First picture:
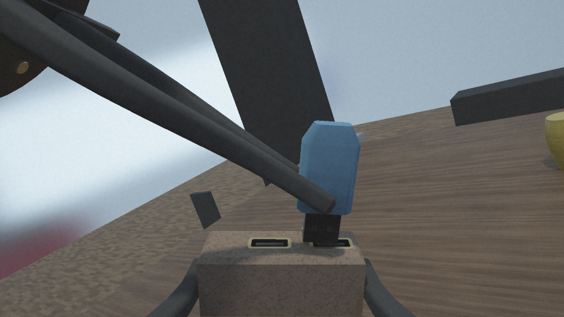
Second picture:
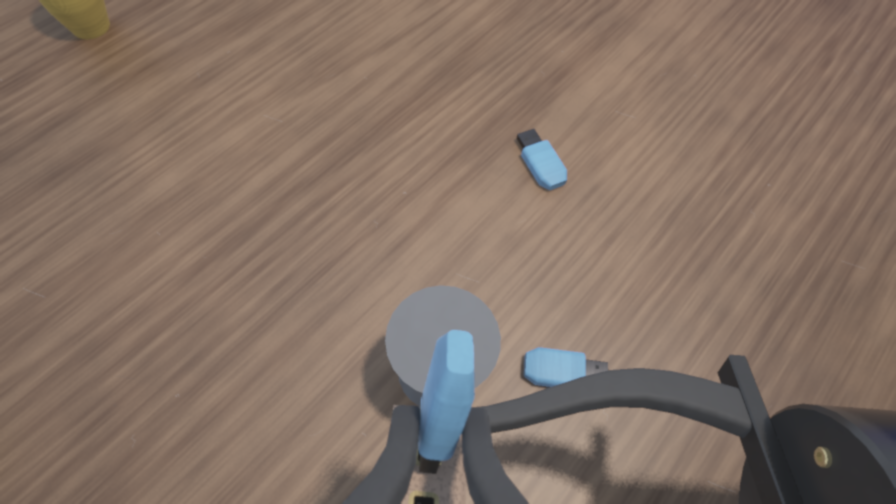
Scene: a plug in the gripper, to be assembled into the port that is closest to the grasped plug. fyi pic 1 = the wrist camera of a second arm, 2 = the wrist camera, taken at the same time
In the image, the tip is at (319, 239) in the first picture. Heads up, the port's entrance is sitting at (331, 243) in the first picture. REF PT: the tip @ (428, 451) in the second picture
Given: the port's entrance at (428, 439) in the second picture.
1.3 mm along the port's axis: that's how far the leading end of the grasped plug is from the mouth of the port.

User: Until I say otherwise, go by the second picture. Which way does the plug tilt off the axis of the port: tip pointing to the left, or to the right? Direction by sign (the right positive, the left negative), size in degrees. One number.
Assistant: -1
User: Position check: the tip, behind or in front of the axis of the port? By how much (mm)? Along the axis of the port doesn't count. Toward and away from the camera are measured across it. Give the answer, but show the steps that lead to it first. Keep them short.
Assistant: The second picture: tip at (428, 451), port at (428, 439)
The first picture: tip at (319, 239), port at (331, 243)
Let g be the gap along the axis, d the offset away from the second picture's camera, and s the offset to the right in the second picture
s ≈ 0.8 mm
In the second picture it looks -3.0 mm out along the axis: 0.46 g + 0.89 d = -3.0
In the first picture it looks 0.8 mm out along the axis: 0.87 g - 0.01 d - 0.49 s = 0.8
Solving: g = 1.3 mm, d = -4.1 mm
=> In front, 4.1 mm
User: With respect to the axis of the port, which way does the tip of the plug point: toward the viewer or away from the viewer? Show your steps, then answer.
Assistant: Tip at (428, 451)
30 mm back along its center line: (450, 383)
If it were straight, that would be at (445, 390)
The difference has a component of 8.3 px away from the viewer
At about 3.84 px/mm, that's 8.3 / 3.84 = 2.2 mm
Its back end leans asin(2.2 / 30) = 4° that way, so its tip points toward the viewer
=> Toward
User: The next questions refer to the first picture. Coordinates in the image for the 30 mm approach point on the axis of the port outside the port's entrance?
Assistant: (334, 160)
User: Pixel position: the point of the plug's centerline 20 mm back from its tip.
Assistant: (325, 186)
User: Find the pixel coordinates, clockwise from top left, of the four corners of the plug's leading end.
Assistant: (301, 235), (335, 237), (337, 244), (302, 242)
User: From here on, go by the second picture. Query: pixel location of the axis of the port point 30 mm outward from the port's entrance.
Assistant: (445, 377)
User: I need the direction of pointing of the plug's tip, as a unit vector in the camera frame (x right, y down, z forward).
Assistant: [-0.18, 0.74, 0.64]
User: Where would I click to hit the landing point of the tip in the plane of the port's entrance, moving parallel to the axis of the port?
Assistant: (428, 454)
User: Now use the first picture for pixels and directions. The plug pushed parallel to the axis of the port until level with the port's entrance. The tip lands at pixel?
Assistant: (319, 243)
